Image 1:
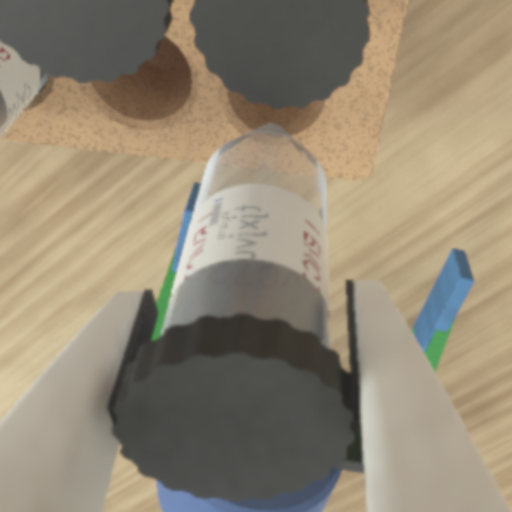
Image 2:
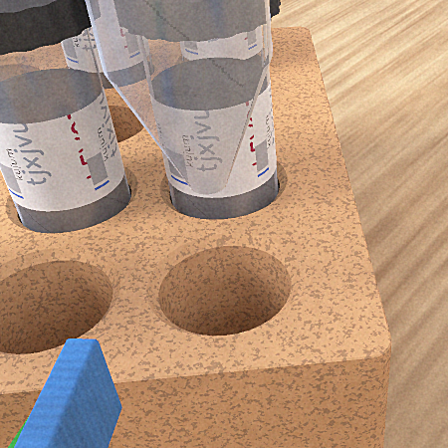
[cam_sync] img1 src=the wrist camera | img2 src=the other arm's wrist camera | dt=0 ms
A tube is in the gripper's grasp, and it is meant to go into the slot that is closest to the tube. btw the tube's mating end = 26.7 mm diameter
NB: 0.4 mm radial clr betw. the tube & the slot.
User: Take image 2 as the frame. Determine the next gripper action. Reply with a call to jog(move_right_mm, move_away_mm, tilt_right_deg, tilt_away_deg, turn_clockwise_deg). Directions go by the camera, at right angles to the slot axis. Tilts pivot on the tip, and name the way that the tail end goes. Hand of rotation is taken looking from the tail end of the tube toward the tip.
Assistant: jog(0.0, -0.3, 0, 0, 0)
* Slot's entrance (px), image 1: [276, 96]
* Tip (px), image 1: [271, 135]
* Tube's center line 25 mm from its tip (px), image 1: [265, 189]
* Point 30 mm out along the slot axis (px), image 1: [270, 149]
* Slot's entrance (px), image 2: [224, 280]
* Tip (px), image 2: [208, 184]
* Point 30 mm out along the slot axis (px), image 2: [203, 152]
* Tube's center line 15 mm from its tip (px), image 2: [196, 108]
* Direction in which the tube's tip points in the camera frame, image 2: [0.03, 0.75, 0.66]
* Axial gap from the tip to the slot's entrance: 23.3 mm
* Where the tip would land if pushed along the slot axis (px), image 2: [223, 279]
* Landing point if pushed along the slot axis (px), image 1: [276, 95]
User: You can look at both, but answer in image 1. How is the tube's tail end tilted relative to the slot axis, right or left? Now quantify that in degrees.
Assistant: 0°
